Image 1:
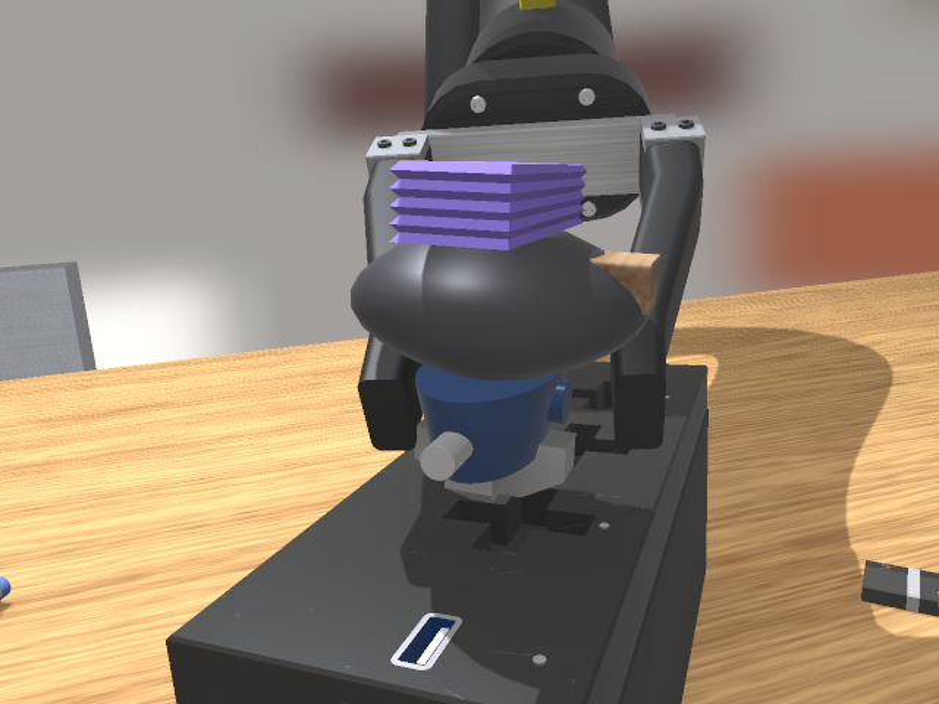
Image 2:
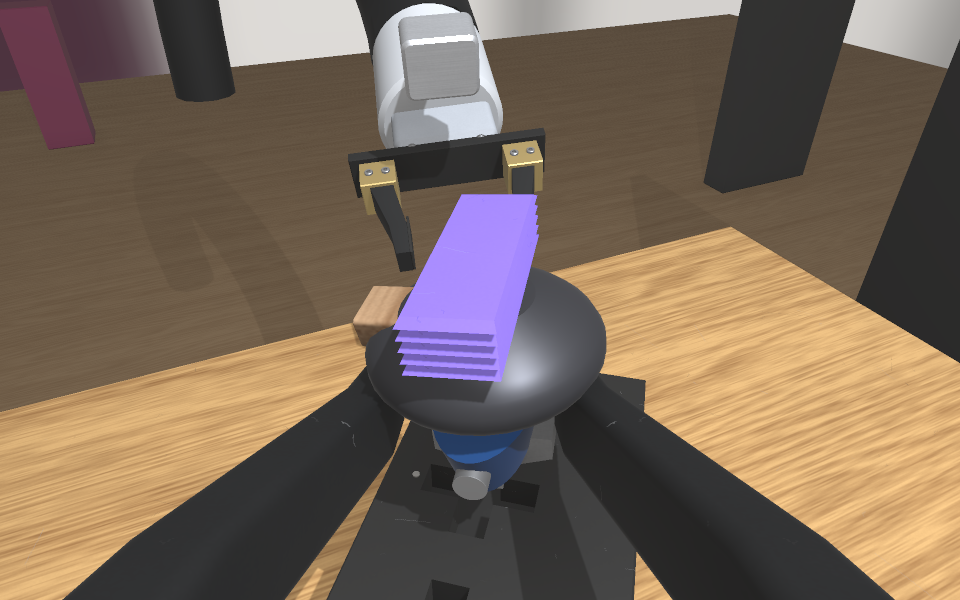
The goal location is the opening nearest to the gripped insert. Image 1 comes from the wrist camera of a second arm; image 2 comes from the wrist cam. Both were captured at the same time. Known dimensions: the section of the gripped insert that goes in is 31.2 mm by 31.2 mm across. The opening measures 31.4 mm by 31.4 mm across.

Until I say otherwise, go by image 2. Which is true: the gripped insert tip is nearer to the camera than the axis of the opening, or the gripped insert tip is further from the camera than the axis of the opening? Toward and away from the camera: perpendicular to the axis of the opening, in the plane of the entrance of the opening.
Further

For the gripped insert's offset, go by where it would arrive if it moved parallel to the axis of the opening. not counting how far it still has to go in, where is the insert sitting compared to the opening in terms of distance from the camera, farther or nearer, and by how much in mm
farther, 3.9 mm

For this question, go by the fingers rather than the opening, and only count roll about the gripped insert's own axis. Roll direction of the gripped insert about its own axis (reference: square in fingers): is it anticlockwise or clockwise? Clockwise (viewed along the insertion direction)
Clockwise

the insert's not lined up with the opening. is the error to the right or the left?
to the right

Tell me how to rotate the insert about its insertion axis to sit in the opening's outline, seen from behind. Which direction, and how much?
Clockwise, 3 degrees

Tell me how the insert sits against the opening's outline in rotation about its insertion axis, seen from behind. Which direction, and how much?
Counterclockwise, 3 degrees

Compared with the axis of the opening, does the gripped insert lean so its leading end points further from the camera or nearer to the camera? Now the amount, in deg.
0°

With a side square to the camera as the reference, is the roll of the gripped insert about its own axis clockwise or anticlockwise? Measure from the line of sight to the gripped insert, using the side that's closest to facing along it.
Clockwise

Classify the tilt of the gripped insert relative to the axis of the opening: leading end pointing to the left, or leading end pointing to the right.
Right

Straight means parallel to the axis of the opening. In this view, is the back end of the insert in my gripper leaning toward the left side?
Yes
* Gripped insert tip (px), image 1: (492, 488)
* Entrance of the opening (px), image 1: (518, 516)
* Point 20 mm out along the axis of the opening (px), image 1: (514, 427)
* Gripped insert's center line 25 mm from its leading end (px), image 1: (497, 371)
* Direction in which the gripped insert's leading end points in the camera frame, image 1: [-0.03, 0.97, 0.26]
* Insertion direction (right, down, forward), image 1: [0.06, 0.97, 0.23]
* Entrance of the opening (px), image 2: (480, 487)
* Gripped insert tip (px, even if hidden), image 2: (497, 456)
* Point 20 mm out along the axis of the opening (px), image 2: (480, 435)
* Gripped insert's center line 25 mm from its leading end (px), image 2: (490, 386)
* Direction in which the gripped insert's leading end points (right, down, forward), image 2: [0.09, 0.83, 0.56]
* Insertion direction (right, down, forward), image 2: [0.00, 0.82, 0.57]
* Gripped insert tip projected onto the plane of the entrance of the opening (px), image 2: (496, 476)
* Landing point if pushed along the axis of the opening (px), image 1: (494, 524)

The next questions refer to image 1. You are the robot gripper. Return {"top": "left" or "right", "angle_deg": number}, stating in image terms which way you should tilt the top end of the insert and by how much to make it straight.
{"top": "left", "angle_deg": 5}

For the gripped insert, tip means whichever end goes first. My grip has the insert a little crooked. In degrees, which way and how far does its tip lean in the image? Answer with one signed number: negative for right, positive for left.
5°

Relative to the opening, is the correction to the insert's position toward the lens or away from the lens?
Away from the lens

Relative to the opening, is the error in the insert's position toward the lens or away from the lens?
Toward the lens
